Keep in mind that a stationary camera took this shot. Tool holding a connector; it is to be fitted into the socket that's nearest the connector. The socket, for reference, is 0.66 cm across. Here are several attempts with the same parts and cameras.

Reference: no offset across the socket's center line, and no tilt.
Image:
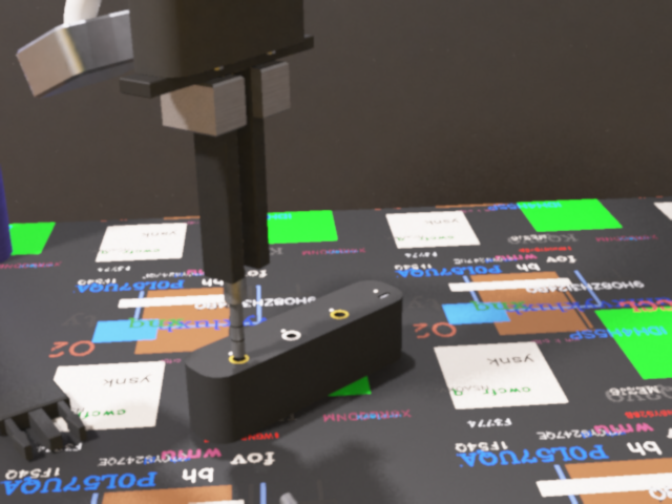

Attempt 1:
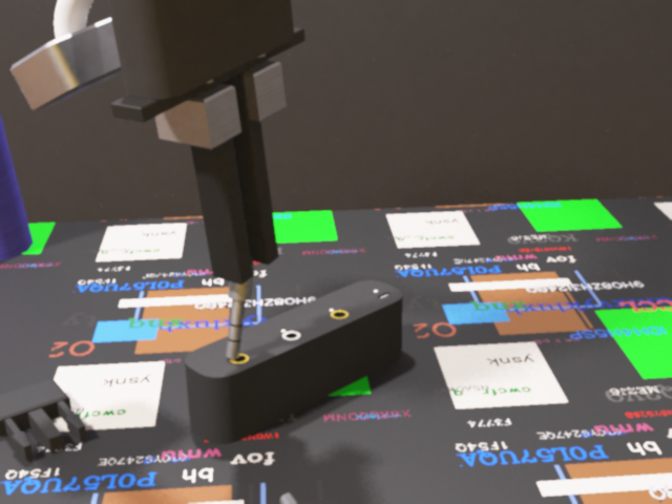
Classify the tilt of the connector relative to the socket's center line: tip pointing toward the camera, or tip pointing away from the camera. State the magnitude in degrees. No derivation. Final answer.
10 deg toward
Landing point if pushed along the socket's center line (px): (232, 359)

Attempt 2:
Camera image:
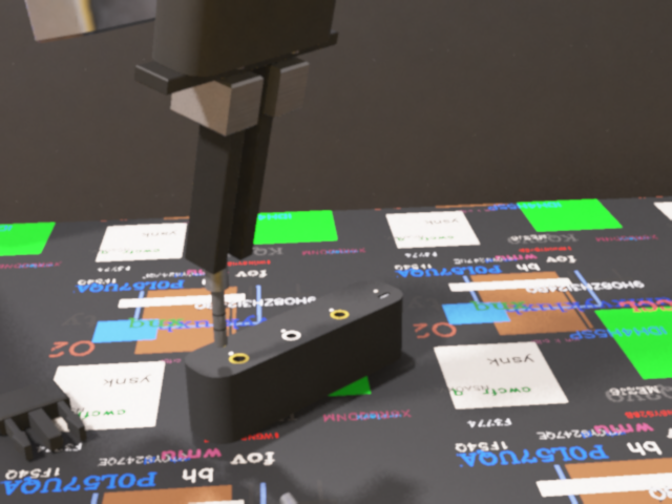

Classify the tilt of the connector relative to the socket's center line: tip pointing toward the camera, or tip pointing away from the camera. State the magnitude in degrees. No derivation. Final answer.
0 deg
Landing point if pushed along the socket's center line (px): (222, 365)

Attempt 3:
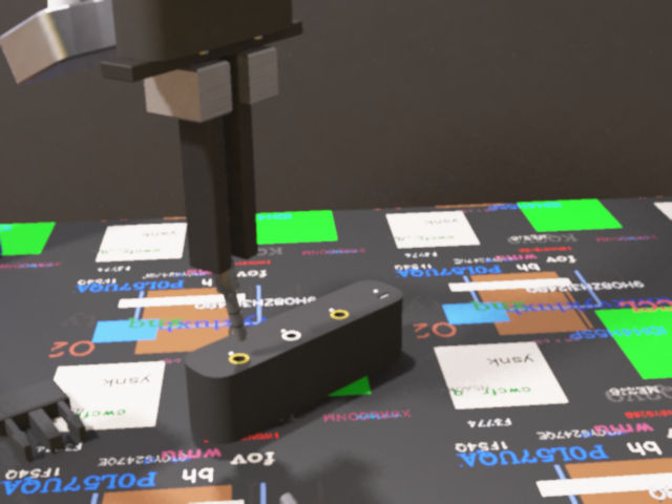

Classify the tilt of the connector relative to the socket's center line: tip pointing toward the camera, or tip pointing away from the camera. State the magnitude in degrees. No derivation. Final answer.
9 deg away
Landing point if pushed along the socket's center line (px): (242, 357)

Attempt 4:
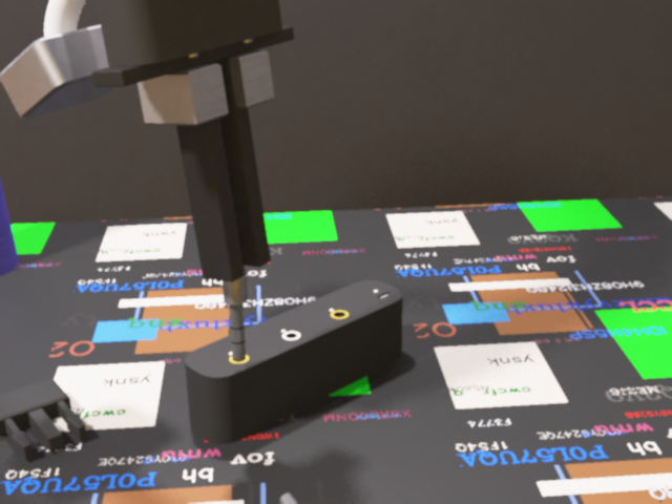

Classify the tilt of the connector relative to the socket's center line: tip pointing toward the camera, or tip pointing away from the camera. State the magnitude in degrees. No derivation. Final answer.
0 deg
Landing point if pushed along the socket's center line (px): (239, 370)

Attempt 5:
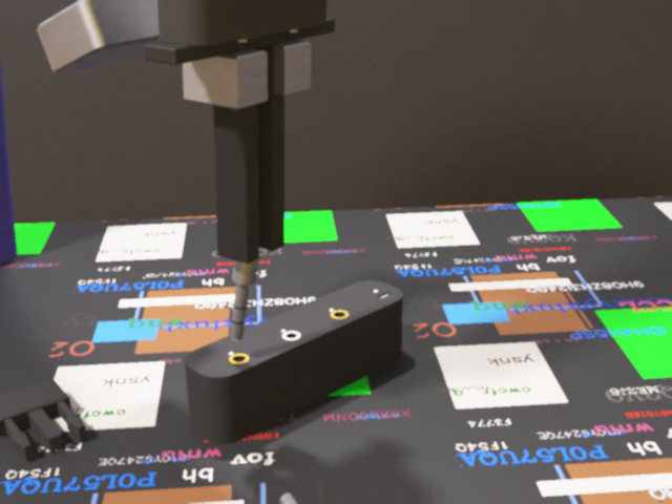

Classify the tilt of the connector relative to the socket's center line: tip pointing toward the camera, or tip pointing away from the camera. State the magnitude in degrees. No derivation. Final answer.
1 deg toward
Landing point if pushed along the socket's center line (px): (237, 360)

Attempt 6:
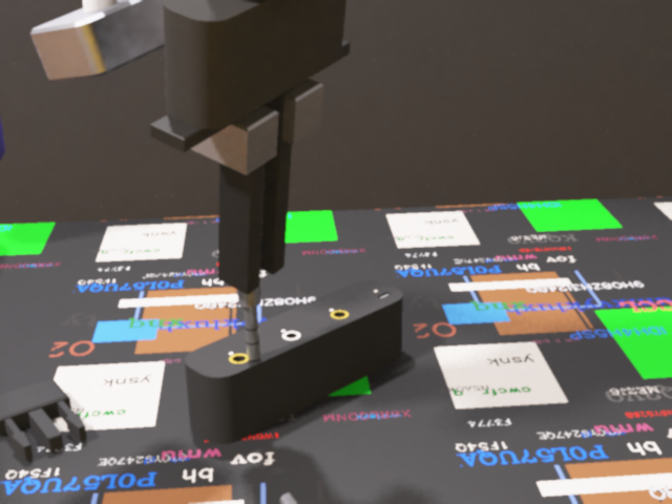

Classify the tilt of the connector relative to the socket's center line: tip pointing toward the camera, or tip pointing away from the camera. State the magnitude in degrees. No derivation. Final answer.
1 deg away
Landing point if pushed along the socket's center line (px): (254, 359)

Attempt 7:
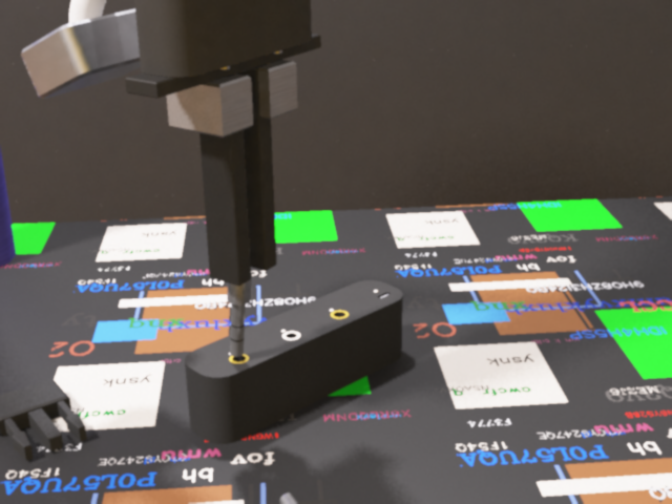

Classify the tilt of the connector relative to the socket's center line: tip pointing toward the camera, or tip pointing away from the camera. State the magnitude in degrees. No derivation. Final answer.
4 deg away
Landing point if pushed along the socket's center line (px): (236, 360)
